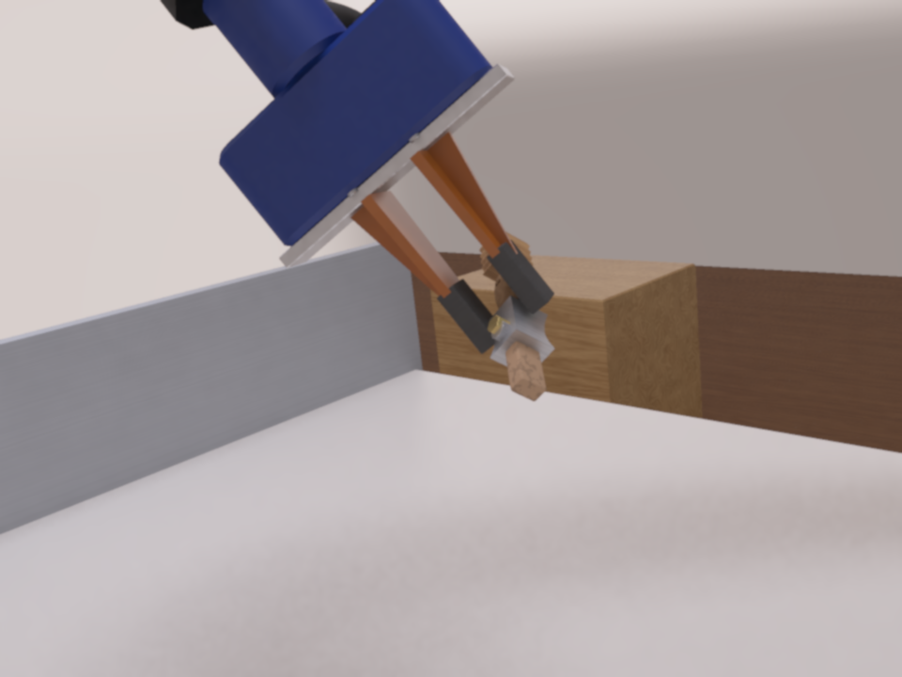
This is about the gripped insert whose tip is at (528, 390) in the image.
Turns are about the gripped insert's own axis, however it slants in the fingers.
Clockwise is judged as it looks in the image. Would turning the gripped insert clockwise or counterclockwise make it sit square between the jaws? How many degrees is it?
16° clockwise
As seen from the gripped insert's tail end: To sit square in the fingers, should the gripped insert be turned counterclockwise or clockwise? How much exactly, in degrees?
16° counterclockwise
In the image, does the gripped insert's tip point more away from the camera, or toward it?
toward
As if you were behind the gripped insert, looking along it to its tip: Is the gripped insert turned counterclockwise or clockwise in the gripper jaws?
clockwise
